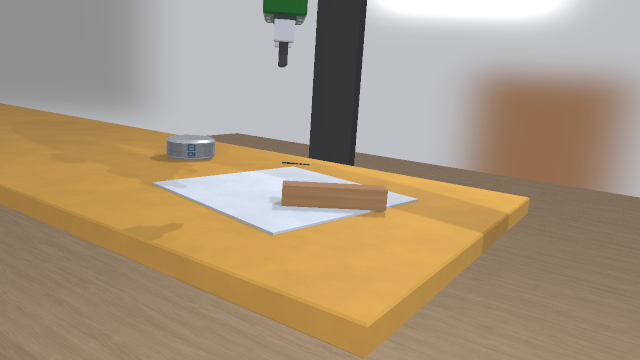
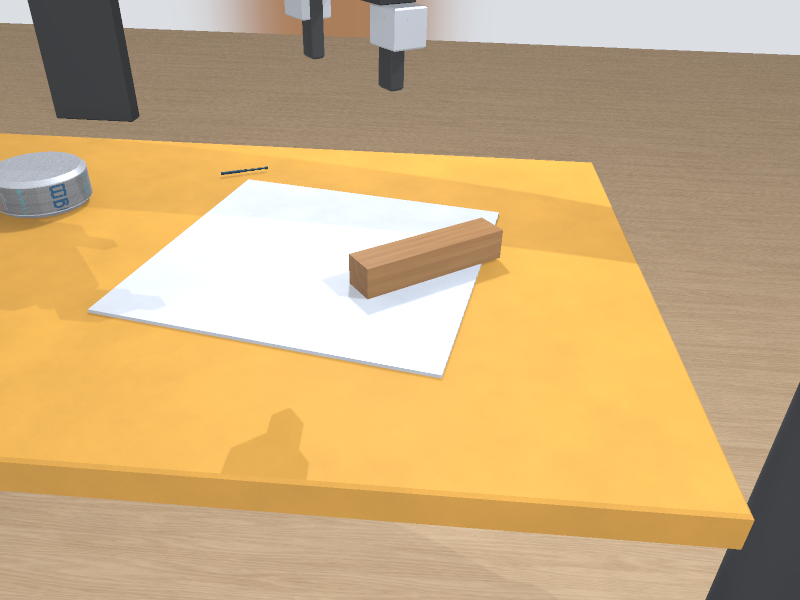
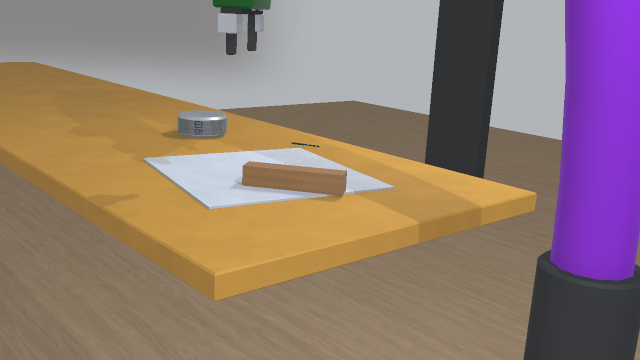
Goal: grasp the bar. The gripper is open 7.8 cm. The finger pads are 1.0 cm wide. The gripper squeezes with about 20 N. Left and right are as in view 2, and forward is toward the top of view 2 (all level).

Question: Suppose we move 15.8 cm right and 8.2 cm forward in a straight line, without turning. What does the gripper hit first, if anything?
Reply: Nothing
